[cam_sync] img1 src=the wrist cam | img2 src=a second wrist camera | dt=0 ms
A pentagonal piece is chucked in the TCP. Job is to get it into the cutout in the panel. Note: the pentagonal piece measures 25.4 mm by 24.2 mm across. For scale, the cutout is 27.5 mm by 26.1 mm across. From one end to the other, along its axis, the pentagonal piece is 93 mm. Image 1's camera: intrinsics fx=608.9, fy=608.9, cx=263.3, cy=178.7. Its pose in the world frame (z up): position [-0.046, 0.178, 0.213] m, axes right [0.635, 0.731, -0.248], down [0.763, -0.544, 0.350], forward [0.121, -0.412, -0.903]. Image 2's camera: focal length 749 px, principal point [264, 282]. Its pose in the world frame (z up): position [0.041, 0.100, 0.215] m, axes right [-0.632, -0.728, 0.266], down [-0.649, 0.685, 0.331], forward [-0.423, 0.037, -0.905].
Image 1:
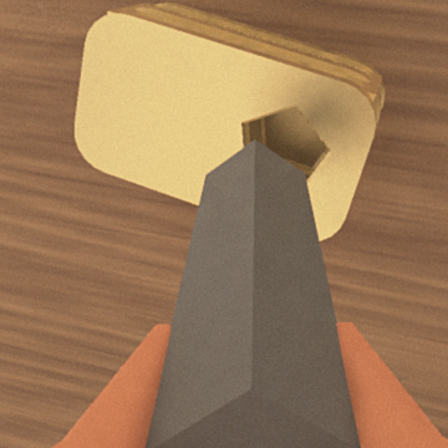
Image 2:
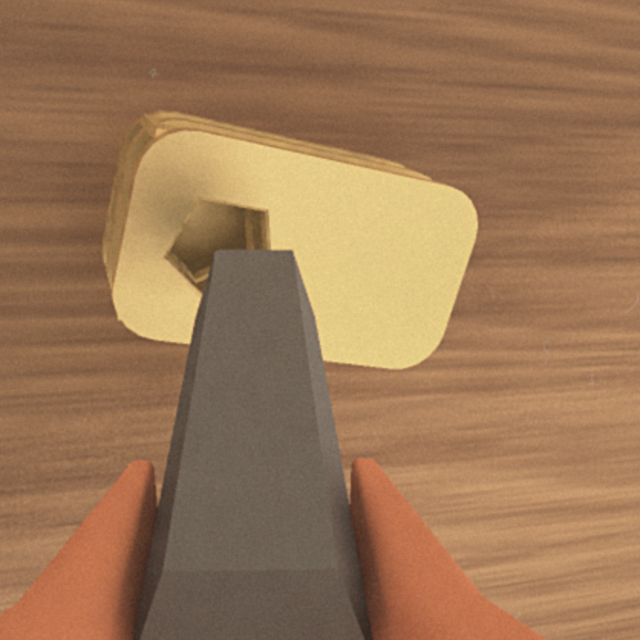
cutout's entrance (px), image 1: [282, 151]
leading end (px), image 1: [255, 189]
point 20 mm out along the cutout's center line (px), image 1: [266, 173]
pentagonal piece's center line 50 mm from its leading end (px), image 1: [254, 290]
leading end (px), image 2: [254, 298]
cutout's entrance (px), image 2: [222, 250]
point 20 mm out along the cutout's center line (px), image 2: [242, 276]
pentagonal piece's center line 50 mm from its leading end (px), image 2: [253, 424]
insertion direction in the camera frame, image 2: [-0.27, -0.33, 0.91]
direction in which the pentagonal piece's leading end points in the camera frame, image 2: [-0.01, -0.35, 0.94]
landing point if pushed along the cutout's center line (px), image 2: [221, 252]
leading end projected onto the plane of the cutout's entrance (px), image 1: [283, 149]
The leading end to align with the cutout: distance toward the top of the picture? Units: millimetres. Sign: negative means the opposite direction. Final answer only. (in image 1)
-0.4
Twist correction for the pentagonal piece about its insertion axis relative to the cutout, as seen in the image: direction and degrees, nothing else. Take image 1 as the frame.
clockwise 15°
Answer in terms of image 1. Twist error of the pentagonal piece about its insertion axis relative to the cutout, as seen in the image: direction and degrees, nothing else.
counterclockwise 15°
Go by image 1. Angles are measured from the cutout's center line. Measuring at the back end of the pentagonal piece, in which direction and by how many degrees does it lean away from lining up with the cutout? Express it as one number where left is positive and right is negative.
-15°
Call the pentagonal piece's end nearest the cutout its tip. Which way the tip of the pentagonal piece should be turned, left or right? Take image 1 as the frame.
It should be turned to the right.
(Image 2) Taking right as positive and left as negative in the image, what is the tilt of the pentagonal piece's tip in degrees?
15°
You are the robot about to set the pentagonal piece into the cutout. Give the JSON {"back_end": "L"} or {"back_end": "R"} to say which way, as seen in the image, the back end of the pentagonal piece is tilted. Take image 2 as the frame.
{"back_end": "L"}
